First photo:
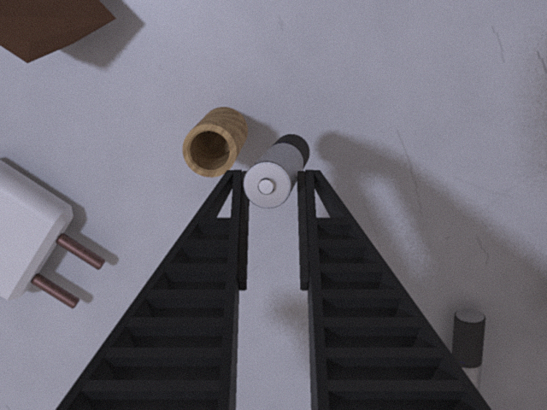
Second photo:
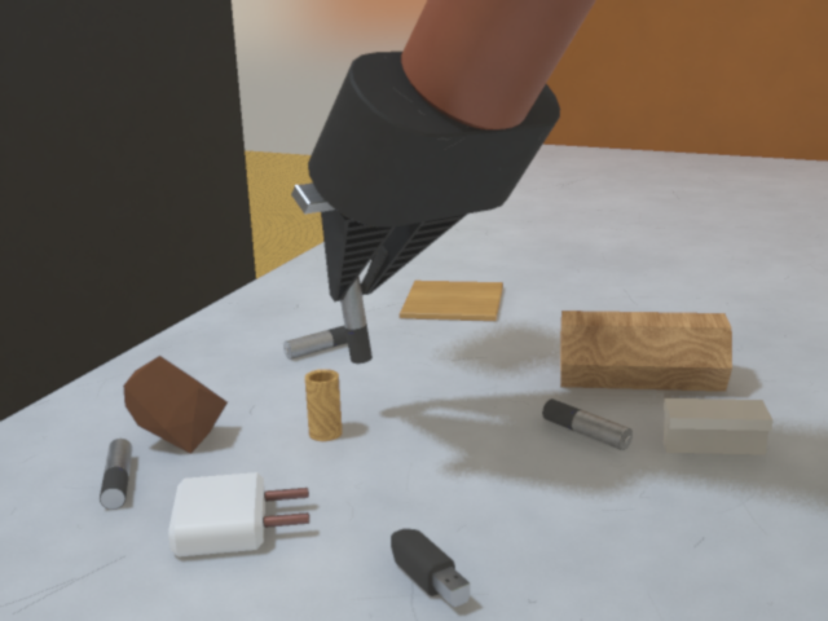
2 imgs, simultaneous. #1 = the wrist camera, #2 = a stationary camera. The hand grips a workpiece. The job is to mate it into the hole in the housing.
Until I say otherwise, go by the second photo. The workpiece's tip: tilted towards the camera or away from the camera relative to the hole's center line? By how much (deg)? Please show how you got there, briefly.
Tip at (361, 359)
30 mm back along its center line: (351, 300)
If it were straight, that would be at (358, 300)
The difference has a component of 0.3 px away from the camera
At about 0.74 px/mm, that's 0.3 / 0.74 = 0.4 mm
Its rear end leans asin(0.4 / 30) = 1° that way, so its tip points towards the camera
So: towards, 1°

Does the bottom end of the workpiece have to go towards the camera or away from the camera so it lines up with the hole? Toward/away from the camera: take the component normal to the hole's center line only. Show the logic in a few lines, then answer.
The second photo: tip at (361, 359), hole at (321, 376)
The first photo: tip at (291, 152), hole at (209, 151)
Let g be the gap along the axis, d the offset away from the second photo's camera, and s the offset to the right in the second photo
s ≈ 18.9 mm
In the second photo it looks 6.2 mm out along the axis: 0.91 g + 0.41 d - 0.01 s = 6.2
In the first photo it looks -13.4 mm out along the axis: 0.29 g - 0.96 d = -13.4
Solving: g = 0.6 mm, d = 14.2 mm
So: towards
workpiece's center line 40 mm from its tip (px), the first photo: (269, 181)
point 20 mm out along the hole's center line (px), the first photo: (196, 169)
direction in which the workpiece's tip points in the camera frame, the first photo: [0.15, -0.24, 0.96]
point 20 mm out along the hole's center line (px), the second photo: (319, 335)
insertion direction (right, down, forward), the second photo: [0.03, 0.93, 0.35]
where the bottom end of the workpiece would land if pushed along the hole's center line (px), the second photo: (361, 361)
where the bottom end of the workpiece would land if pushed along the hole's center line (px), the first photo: (291, 151)
